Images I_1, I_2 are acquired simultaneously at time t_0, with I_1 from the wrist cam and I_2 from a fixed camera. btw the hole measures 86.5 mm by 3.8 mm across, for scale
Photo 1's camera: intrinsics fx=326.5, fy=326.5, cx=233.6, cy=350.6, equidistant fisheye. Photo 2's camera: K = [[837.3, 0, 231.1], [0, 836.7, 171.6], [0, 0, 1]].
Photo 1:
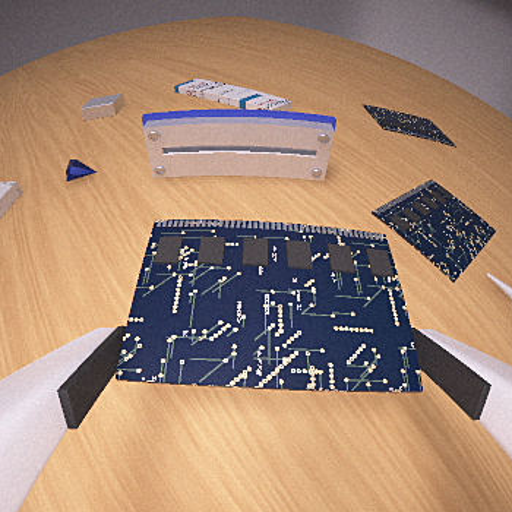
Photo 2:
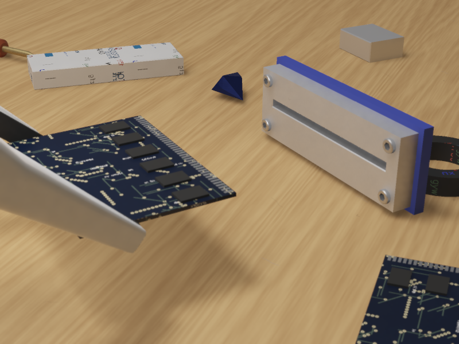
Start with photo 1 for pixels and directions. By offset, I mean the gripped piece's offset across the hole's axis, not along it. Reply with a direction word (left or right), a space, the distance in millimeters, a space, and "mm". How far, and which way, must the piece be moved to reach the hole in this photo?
left 13 mm

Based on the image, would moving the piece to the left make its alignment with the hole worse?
No

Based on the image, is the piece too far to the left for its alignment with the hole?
No

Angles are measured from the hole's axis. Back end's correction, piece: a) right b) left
a

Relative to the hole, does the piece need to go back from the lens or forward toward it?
Back from the lens, 13 mm.
